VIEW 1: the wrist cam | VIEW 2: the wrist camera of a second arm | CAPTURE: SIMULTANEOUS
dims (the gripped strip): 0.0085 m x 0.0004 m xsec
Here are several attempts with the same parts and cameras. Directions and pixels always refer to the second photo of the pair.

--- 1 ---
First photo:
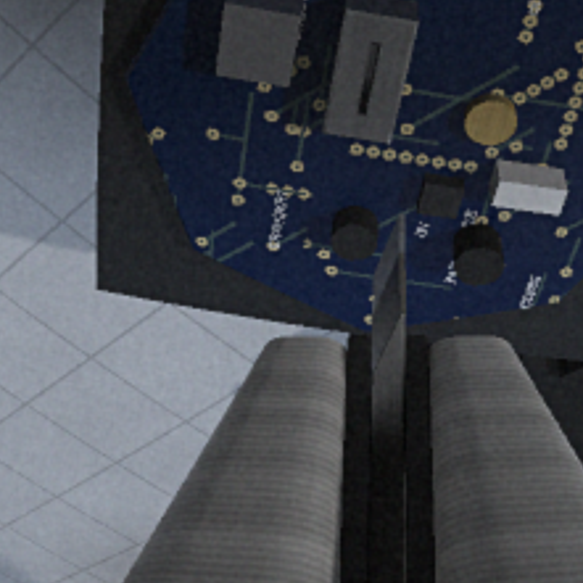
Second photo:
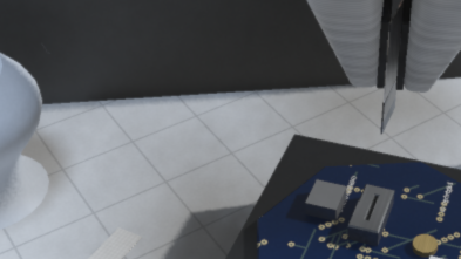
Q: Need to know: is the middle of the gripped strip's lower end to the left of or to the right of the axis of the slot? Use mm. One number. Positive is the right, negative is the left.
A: 2.3

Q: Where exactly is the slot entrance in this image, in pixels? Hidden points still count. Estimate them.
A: [371, 207]

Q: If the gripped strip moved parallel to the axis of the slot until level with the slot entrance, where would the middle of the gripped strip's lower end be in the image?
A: [381, 207]

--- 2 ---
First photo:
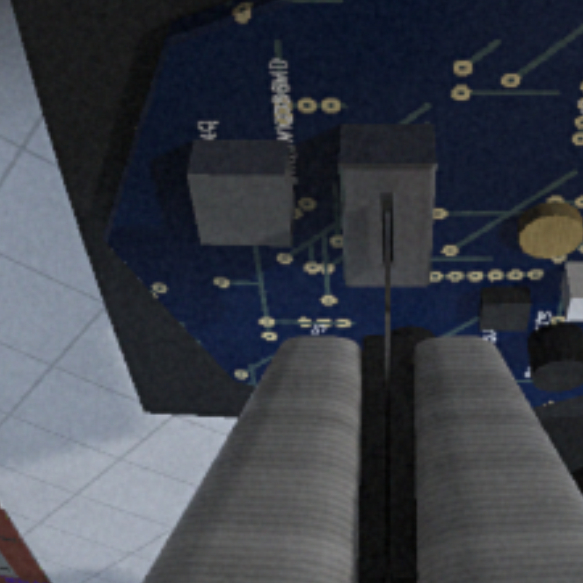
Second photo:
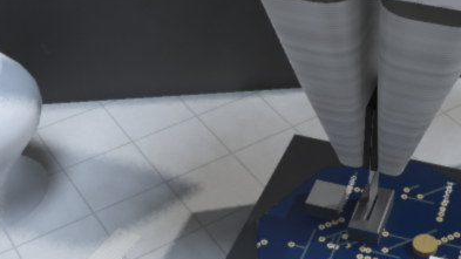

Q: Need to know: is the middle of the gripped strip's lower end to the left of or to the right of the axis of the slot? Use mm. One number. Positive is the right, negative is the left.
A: 0.0

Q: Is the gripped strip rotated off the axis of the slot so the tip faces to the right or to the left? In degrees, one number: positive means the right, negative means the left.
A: 0

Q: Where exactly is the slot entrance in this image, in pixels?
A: [371, 207]

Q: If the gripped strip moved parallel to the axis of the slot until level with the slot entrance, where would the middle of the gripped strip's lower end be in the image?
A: [371, 207]

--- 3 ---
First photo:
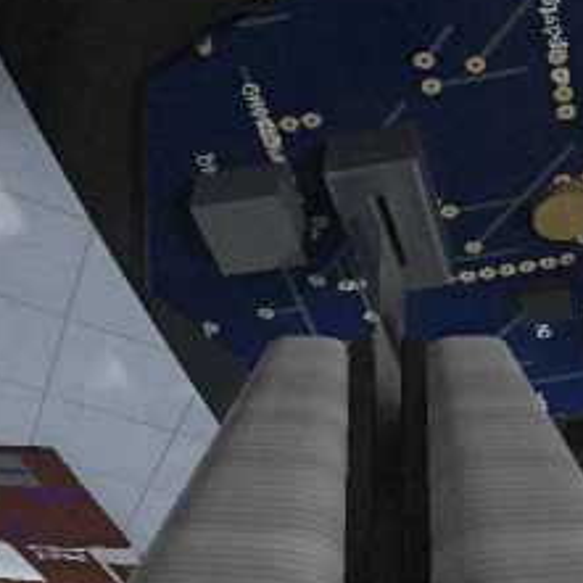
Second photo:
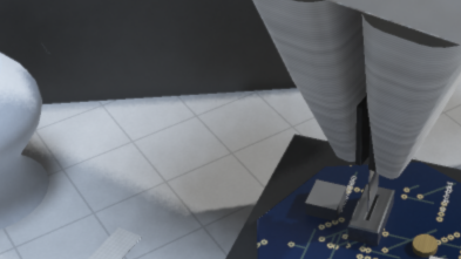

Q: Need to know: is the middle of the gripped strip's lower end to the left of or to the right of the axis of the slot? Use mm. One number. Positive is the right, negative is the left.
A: 0.0

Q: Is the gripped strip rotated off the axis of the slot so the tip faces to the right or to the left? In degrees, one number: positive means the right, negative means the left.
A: 0

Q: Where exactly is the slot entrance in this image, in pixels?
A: [371, 207]

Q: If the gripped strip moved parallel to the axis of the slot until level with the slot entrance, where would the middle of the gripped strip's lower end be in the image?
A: [371, 206]

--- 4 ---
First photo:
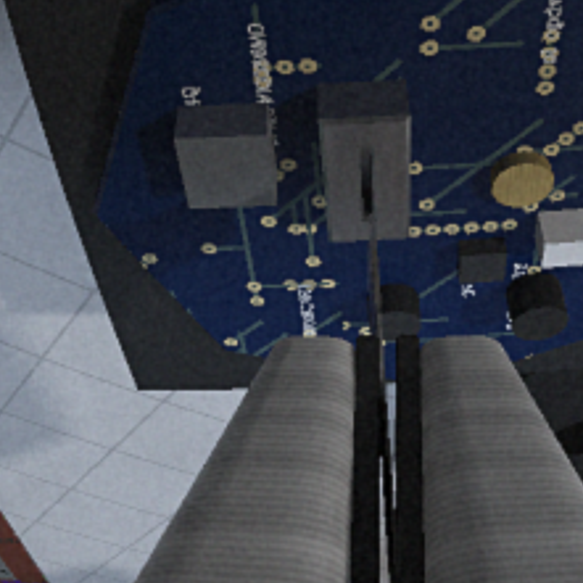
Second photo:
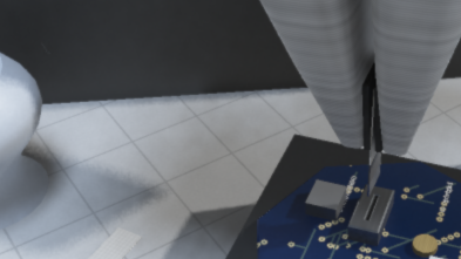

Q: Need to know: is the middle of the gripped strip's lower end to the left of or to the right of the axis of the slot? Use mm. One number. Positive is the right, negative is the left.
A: 0.1

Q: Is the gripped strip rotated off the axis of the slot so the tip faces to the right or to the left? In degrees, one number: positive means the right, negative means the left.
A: 0

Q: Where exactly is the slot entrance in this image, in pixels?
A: [371, 207]

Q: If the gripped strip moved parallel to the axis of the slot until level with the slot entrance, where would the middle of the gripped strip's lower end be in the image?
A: [372, 206]

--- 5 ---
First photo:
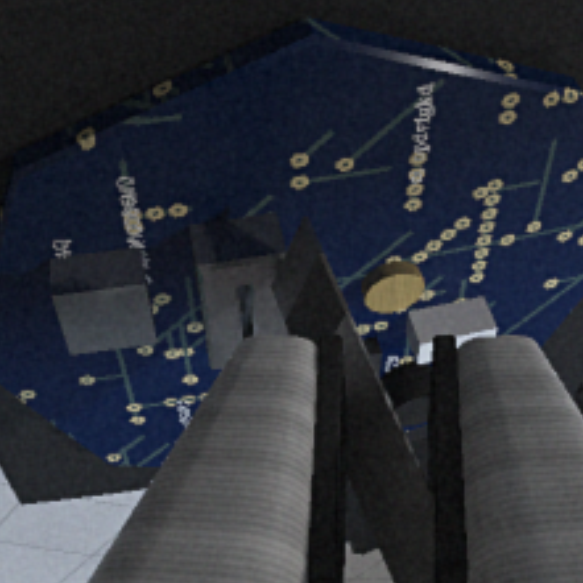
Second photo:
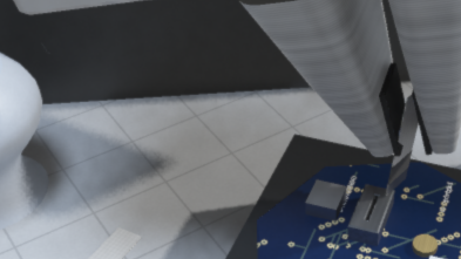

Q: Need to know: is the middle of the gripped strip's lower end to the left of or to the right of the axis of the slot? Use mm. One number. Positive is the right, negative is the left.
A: 5.5

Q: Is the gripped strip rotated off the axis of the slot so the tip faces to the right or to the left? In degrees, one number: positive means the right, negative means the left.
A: -5

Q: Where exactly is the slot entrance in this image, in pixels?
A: [371, 207]

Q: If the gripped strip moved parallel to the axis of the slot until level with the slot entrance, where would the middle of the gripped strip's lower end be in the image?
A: [395, 187]
